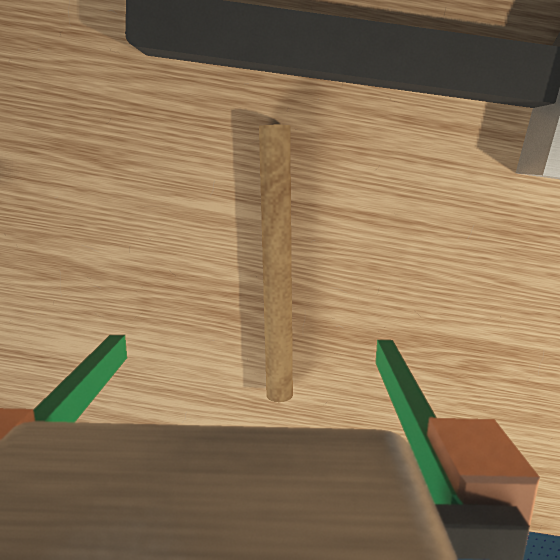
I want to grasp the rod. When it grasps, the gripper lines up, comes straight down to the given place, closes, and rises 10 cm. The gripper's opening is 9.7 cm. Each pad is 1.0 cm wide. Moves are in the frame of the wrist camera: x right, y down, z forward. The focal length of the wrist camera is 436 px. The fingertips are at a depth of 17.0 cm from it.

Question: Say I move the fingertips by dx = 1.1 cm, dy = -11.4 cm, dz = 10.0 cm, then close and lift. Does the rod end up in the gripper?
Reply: Yes.

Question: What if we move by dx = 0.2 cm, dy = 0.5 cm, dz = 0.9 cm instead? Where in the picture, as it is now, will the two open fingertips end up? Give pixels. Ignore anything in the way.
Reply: [140, 353] and [377, 358]

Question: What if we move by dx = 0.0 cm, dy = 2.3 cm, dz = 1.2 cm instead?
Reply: [137, 397] and [369, 402]

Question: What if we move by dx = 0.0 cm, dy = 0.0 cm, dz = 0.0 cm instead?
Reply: [127, 345] and [375, 350]

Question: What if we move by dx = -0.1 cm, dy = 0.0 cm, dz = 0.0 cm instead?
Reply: [125, 345] and [373, 350]

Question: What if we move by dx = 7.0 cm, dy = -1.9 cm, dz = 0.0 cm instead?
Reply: [304, 297] and [554, 301]

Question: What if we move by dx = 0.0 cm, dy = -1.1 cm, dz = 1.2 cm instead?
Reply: [137, 314] and [369, 318]

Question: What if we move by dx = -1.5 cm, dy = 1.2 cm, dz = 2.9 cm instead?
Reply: [117, 361] and [329, 366]
